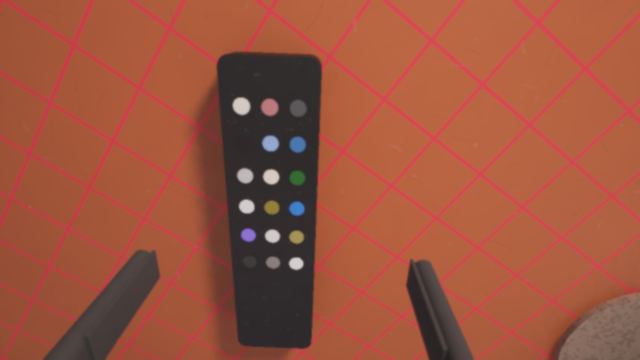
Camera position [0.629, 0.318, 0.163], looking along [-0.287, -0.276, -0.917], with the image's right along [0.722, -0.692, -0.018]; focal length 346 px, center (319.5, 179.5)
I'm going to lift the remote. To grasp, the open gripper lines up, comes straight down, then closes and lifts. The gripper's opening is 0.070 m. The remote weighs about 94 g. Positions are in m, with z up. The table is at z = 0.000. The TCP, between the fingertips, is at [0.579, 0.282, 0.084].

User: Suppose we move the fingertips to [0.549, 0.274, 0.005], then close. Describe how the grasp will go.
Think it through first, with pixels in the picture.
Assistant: Open fingertips: [205, 209] and [339, 214]
Their height above the table: 0.005 m
Way in: clear.
The fingers overlap it by 0.013 m from their tips.
Width at the pads: 0.042 m
Once gripped, the pads press on it head-on.
Weight: about 94 g
Center of mass: [274, 220], 0.002 m horizontally from the middle of where it's gripped
The pads can hold that.
Answer: It's held firmly, and lifts cleanly.

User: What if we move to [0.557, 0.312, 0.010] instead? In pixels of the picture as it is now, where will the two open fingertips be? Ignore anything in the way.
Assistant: [148, 152] and [297, 157]

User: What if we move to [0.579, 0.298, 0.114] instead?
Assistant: [18, 307] and [387, 320]
